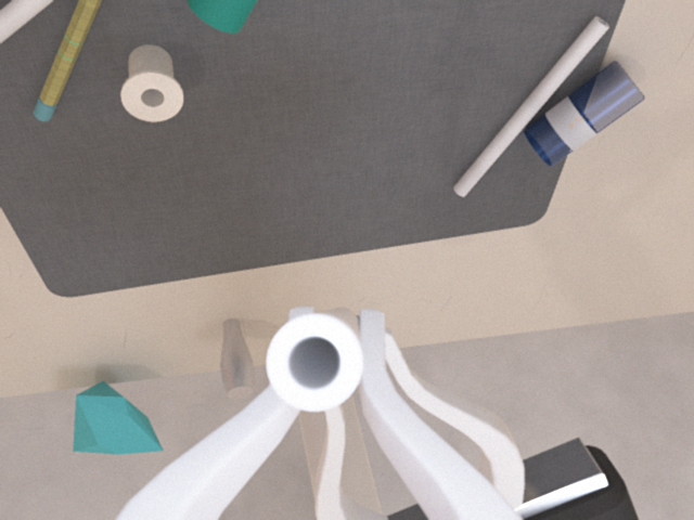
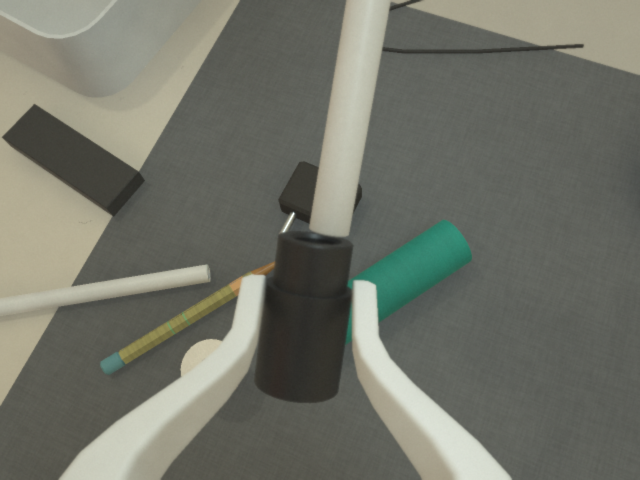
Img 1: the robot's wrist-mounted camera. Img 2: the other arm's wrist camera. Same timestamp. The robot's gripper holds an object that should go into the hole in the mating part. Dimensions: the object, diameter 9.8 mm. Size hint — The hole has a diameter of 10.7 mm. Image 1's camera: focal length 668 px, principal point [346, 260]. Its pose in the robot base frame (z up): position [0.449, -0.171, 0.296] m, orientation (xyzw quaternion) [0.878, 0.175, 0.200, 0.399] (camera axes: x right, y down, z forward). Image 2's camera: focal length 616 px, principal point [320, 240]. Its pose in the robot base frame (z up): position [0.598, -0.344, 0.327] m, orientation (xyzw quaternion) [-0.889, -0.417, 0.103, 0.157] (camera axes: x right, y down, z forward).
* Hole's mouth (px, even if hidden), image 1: [342, 347]
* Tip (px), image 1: [342, 323]
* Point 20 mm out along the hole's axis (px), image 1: [337, 349]
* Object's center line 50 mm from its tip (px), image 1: [337, 329]
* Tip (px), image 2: [329, 231]
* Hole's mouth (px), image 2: [316, 238]
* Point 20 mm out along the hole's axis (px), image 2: [327, 153]
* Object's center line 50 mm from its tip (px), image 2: [365, 18]
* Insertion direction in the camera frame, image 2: [-0.13, 0.98, 0.18]
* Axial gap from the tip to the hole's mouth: 1 mm
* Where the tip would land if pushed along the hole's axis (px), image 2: [328, 235]
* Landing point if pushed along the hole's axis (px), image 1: [342, 323]
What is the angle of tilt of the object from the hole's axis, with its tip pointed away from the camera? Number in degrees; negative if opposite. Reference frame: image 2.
+2
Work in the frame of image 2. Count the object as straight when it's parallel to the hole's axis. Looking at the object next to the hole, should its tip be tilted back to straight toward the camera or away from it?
Its tip should be tilted back toward the camera.
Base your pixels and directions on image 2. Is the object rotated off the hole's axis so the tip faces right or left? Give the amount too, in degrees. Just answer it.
Left, 2°
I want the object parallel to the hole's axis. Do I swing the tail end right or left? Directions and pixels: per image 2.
Left
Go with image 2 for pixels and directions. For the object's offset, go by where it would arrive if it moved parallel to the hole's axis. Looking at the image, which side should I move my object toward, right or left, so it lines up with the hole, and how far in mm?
Left, 3 mm
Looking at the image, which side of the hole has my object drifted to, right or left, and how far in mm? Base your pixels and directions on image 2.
Right, 3 mm
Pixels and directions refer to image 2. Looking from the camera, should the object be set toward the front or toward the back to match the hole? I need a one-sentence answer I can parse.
It should be set toward the front.
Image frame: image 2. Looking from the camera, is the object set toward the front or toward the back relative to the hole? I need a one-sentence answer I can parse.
It is set toward the back.
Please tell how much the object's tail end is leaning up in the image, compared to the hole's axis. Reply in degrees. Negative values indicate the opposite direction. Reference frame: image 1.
-2
